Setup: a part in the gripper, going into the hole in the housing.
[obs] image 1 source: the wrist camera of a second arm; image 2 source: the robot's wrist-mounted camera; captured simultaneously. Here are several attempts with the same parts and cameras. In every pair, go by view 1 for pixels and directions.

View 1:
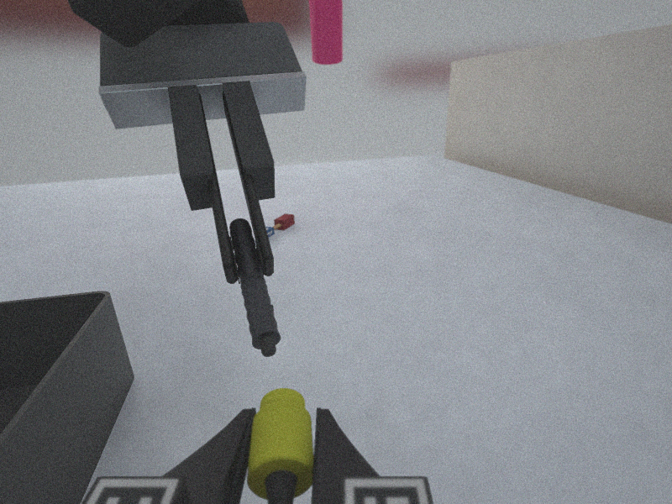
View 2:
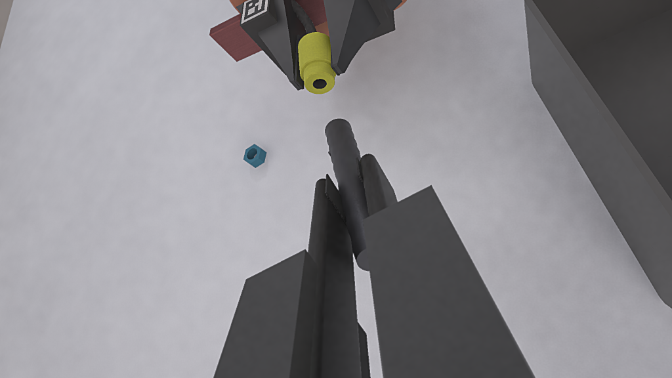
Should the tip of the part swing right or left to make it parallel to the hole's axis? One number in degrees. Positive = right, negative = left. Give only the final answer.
-14

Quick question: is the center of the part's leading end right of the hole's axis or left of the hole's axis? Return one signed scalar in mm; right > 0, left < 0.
-5

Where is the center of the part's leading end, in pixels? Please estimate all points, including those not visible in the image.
(269, 353)

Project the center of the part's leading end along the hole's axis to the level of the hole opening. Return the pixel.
(265, 407)

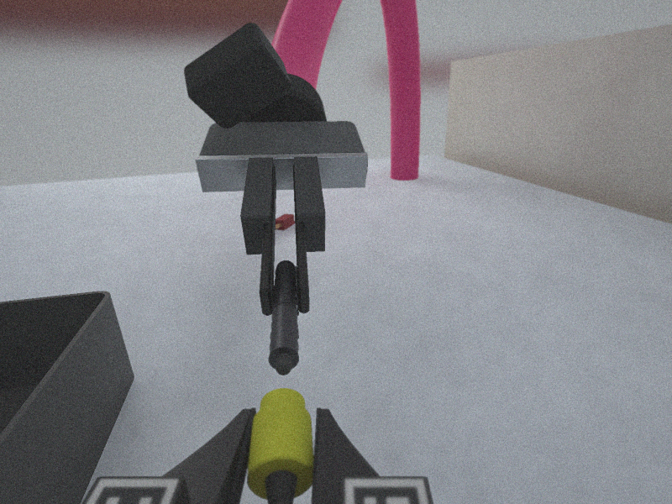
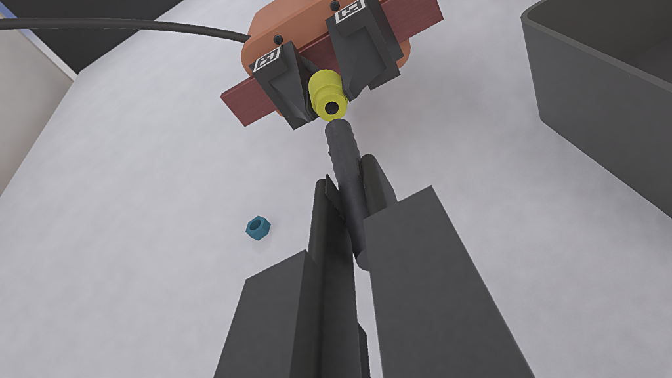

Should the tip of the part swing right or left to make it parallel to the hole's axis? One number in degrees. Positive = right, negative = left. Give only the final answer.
0

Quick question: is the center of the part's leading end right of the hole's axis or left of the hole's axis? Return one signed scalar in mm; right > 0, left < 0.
0

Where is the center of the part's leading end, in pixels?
(283, 370)

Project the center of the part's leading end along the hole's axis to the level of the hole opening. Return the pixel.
(282, 403)

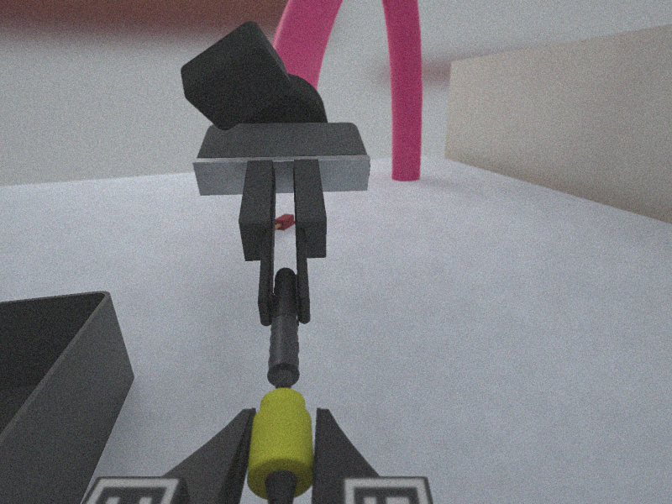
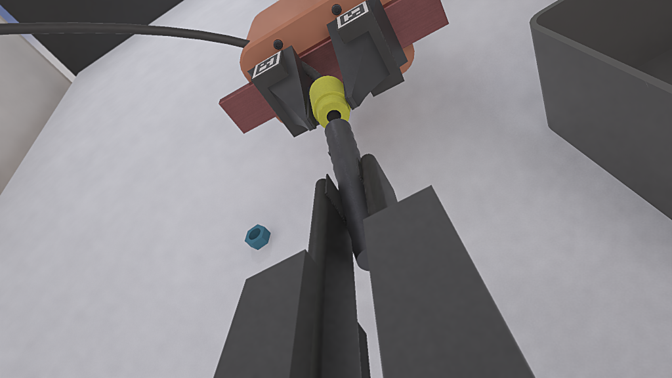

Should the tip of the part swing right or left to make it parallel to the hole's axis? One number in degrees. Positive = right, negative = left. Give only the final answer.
0

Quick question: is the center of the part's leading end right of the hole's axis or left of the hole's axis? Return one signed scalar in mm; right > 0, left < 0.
0

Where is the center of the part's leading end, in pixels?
(283, 387)

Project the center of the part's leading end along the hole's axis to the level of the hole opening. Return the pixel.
(282, 404)
